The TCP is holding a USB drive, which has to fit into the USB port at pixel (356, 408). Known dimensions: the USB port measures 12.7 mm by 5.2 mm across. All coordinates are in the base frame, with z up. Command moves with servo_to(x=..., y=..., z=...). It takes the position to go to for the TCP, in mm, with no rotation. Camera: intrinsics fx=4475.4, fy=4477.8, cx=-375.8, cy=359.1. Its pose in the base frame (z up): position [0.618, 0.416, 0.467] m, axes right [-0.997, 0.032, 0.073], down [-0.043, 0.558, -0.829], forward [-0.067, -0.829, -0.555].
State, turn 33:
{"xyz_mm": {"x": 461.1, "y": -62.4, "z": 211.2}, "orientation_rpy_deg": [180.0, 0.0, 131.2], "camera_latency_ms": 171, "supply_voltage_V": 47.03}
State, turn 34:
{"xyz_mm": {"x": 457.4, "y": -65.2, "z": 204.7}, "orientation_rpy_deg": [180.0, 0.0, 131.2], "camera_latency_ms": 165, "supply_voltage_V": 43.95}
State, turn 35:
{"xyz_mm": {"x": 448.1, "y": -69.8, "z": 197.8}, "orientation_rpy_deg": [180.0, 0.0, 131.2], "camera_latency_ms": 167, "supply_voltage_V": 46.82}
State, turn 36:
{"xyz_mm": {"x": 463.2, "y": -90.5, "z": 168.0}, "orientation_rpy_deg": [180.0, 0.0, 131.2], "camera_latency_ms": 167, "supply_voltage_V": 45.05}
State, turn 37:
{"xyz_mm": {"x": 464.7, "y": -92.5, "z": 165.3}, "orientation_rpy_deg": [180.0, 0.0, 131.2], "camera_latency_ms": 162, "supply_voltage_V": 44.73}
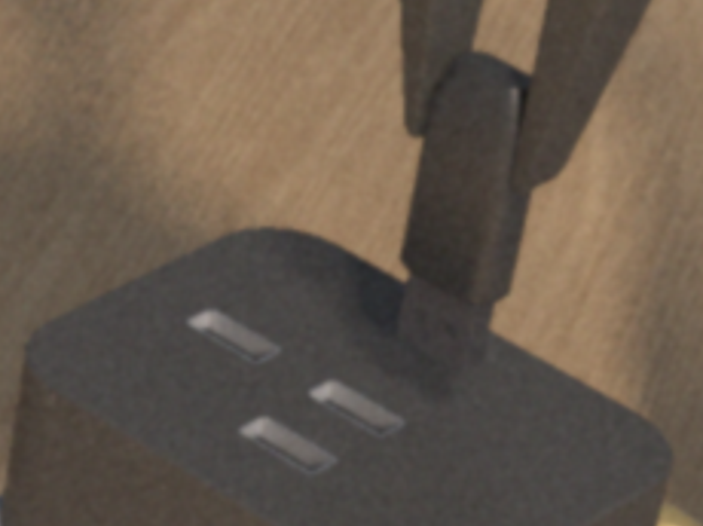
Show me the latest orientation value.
[180.0, 0.0, 131.2]
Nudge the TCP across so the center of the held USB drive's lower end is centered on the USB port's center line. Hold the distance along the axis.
servo_to(x=475.0, y=-90.6, z=165.3)
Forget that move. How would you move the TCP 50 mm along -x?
servo_to(x=414.7, y=-92.5, z=165.3)
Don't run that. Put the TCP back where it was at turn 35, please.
servo_to(x=448.1, y=-69.8, z=197.8)
